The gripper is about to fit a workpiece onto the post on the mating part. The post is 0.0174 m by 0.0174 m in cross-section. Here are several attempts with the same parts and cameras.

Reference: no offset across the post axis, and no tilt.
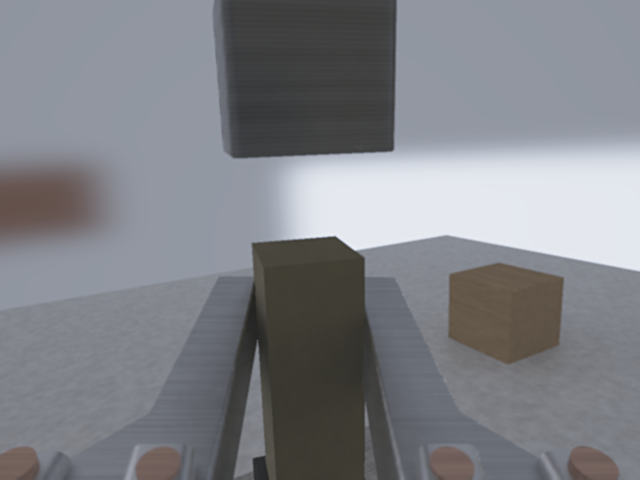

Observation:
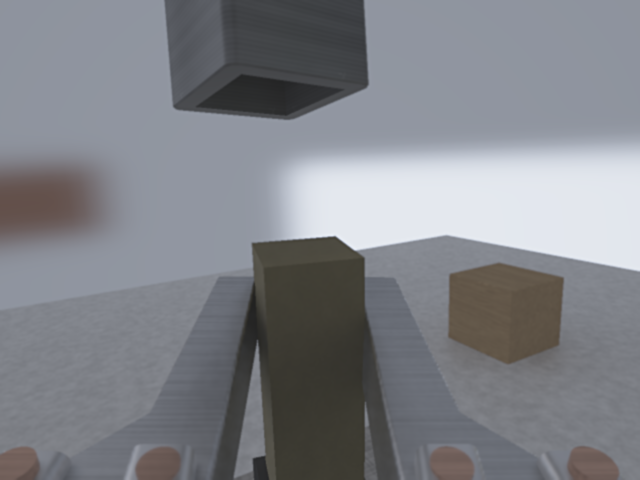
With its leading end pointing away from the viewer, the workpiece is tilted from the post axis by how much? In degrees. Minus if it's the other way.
-12
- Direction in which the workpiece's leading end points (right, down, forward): [0.06, 1.00, 0.05]
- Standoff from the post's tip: 26.8 mm

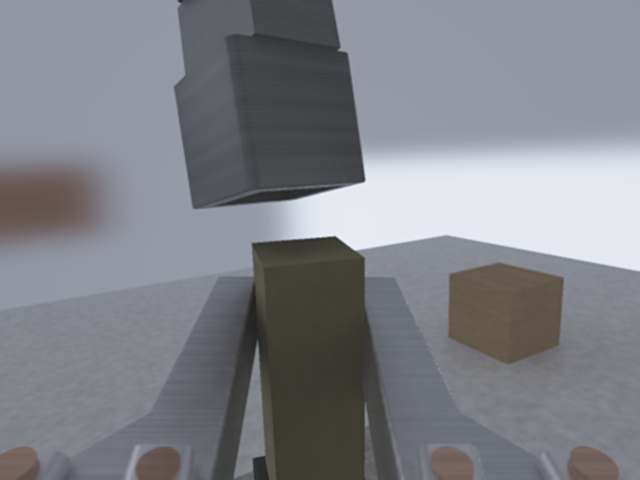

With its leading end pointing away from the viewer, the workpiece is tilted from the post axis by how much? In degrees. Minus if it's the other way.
-13
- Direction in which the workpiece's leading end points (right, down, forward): [0.14, 0.99, 0.04]
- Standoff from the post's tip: 9.1 mm

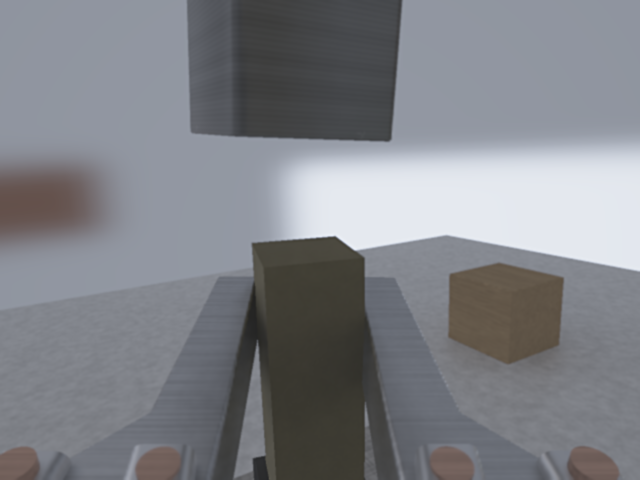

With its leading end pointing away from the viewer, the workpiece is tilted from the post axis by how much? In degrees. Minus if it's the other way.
0
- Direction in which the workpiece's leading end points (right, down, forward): [-0.04, 0.97, 0.24]
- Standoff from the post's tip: 20.3 mm

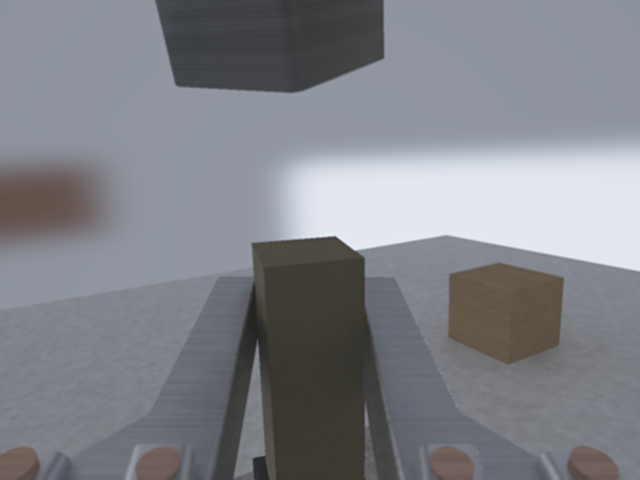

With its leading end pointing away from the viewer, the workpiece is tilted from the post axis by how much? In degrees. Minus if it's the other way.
16
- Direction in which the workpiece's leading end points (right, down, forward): [0.09, 0.86, 0.51]
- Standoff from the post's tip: 30.6 mm

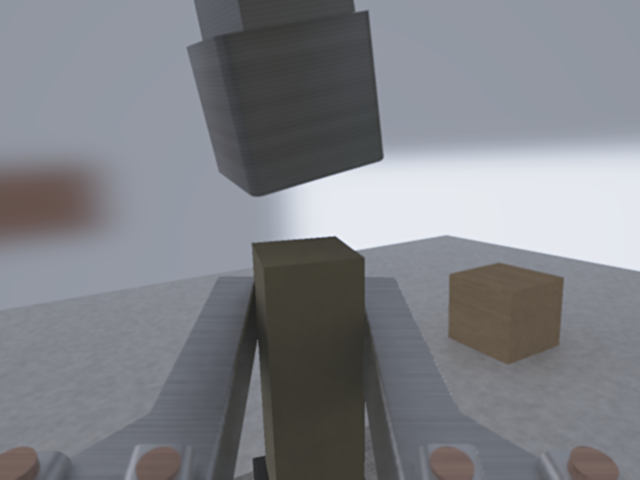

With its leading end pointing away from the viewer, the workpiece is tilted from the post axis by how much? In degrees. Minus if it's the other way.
9
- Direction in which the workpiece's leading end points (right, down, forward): [0.17, 0.90, 0.41]
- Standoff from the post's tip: 14.6 mm

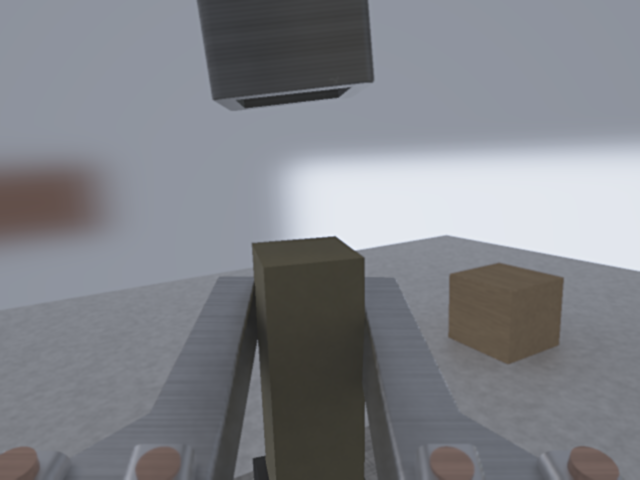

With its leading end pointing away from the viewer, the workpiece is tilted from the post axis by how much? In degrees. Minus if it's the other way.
-1
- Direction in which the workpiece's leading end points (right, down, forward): [0.11, 0.97, 0.23]
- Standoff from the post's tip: 26.8 mm

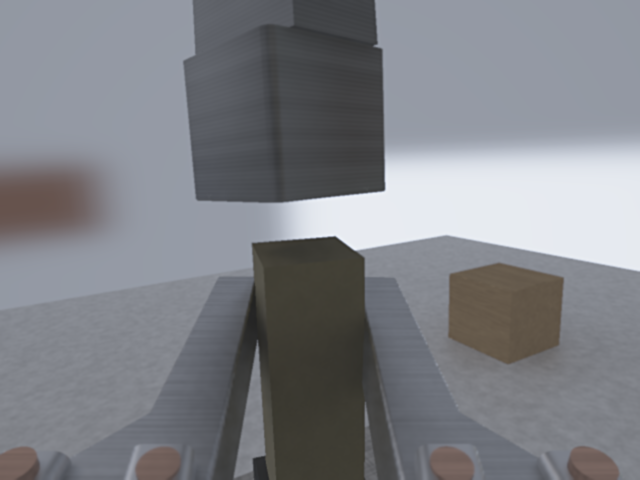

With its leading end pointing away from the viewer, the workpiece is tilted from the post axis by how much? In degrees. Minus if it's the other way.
-5
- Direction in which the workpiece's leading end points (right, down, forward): [0.05, 0.98, 0.17]
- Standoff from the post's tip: 9.9 mm
